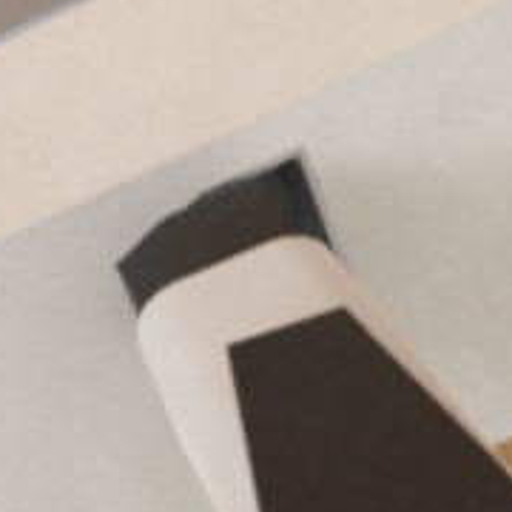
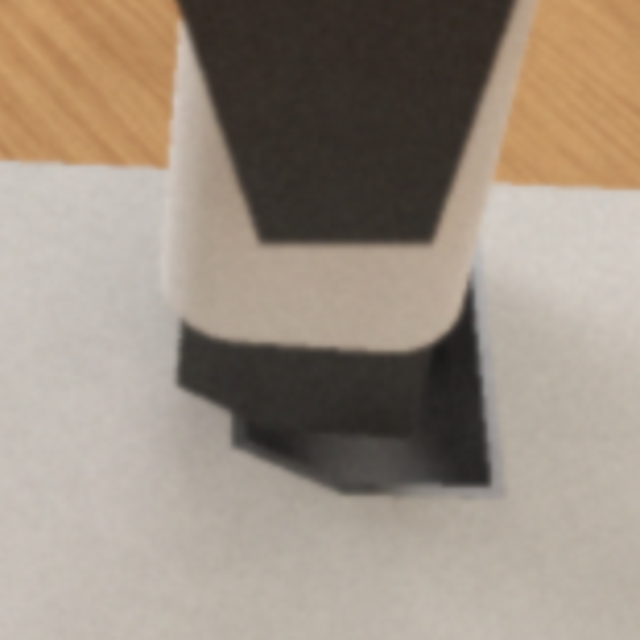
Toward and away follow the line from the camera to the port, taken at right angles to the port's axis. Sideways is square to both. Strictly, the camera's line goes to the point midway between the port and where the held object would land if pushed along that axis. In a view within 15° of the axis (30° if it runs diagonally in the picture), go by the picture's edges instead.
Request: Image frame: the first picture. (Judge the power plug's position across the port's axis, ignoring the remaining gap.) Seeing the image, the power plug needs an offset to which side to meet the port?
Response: The right

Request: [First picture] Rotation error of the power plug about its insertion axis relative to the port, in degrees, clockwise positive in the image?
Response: +2
